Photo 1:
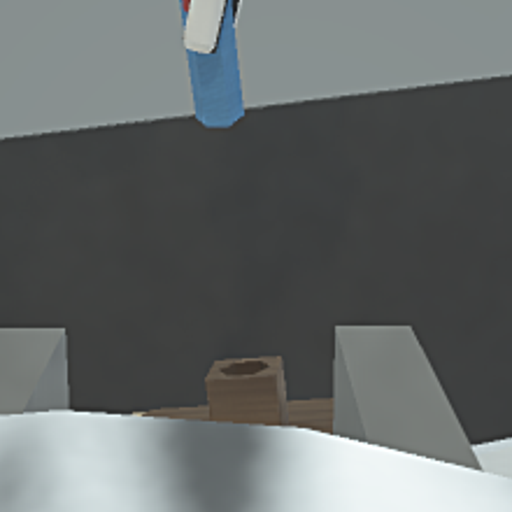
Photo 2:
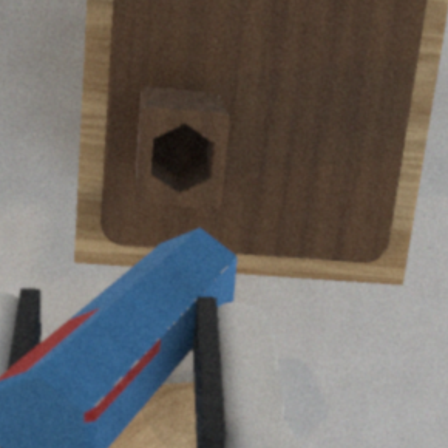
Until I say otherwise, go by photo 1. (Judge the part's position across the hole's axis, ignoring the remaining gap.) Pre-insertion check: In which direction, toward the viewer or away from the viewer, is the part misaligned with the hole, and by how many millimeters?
Toward the viewer, 0.7 mm
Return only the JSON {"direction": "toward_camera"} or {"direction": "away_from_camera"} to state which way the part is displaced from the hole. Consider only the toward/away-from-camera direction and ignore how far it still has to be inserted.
{"direction": "toward_camera"}
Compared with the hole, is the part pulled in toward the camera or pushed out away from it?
Pulled in
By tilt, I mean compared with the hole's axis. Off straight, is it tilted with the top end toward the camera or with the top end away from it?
Top toward
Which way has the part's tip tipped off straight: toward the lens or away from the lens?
Away from the lens, by 21.6°.
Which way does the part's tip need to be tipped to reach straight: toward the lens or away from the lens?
Toward the lens, by 21.6°.
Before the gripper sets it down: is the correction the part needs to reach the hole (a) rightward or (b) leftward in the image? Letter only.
b
